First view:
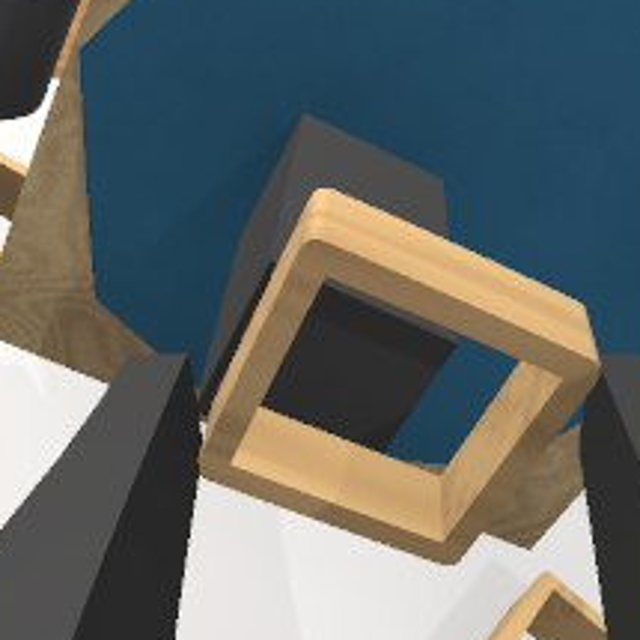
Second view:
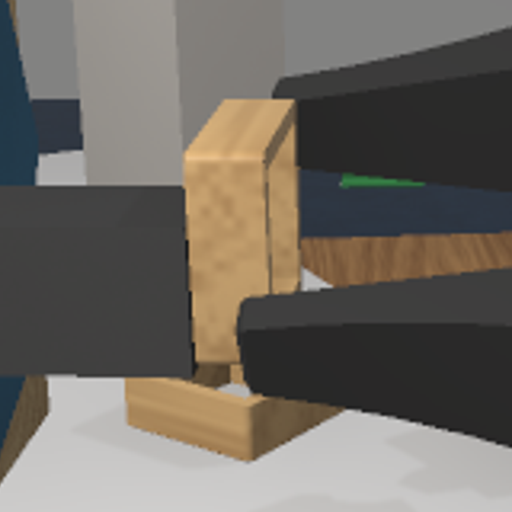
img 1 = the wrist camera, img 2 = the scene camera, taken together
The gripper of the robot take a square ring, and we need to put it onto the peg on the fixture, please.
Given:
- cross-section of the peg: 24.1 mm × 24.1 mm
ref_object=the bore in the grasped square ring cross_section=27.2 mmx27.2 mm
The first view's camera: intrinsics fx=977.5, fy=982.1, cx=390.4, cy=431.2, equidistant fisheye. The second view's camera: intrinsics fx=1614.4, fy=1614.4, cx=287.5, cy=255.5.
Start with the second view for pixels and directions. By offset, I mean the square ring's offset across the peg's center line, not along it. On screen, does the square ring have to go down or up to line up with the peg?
Down
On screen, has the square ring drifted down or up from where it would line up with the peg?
Up
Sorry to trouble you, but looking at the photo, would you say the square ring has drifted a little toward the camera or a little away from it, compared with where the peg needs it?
away
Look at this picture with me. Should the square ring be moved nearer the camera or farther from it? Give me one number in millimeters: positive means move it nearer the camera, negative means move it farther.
+4 mm
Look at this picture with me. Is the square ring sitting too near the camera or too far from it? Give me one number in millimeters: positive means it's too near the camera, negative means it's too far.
-4 mm
